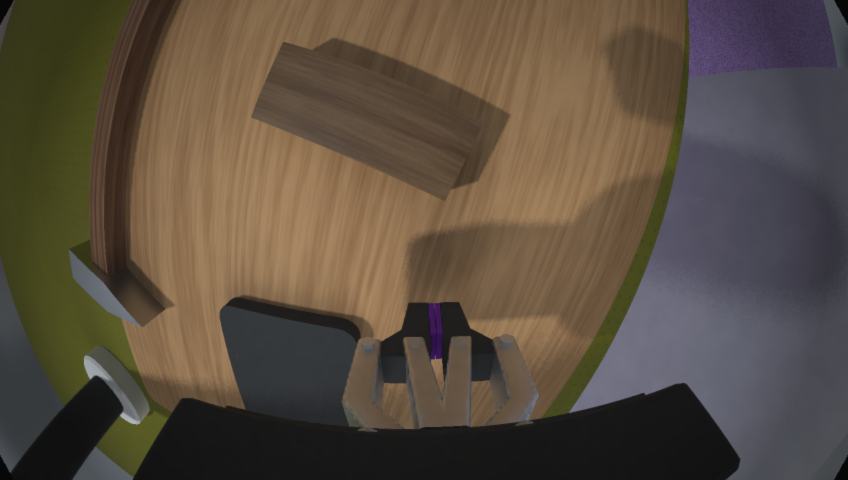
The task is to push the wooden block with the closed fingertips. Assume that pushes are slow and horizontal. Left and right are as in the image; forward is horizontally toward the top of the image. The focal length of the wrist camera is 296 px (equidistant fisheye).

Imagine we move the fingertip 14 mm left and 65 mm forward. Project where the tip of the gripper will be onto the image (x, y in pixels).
(393, 149)

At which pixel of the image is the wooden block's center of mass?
(364, 116)

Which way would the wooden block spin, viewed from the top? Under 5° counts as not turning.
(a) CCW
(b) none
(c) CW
a
